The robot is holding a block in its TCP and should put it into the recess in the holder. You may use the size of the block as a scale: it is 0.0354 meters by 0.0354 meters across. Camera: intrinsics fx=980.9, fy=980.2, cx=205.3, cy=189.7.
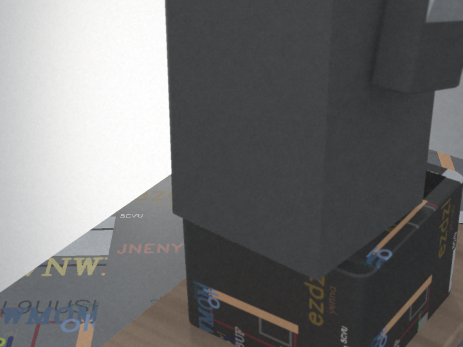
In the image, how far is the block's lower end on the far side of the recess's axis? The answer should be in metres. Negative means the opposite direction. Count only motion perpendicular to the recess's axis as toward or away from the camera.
-0.009
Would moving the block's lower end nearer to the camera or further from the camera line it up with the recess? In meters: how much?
Further, 0.009 m
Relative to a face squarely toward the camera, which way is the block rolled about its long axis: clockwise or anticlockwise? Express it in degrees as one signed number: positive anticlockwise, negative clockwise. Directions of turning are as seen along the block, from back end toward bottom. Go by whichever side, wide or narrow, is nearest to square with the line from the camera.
-35.9
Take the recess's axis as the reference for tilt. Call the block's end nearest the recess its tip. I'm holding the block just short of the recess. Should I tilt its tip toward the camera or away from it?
Away from the camera.
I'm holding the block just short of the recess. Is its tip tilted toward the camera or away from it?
Toward the camera.
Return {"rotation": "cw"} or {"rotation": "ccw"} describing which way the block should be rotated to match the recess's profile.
{"rotation": "ccw"}
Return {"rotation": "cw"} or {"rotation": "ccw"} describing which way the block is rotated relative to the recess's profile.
{"rotation": "cw"}
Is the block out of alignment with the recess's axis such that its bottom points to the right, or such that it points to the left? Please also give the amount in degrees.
Left, 1.1 degrees
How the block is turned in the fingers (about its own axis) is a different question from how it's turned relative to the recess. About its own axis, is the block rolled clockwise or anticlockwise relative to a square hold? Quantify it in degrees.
Anticlockwise, 0.1 degrees
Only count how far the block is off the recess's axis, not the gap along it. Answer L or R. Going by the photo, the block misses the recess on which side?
L
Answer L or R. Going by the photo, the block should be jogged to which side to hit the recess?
R
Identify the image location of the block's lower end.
(298, 210)
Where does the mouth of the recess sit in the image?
(324, 190)
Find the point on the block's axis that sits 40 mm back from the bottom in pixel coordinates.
(305, 19)
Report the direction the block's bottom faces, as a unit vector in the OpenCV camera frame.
[0.02, 0.86, 0.50]
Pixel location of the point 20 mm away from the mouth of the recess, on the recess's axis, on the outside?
(326, 103)
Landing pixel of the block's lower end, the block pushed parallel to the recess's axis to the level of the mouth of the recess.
(298, 214)
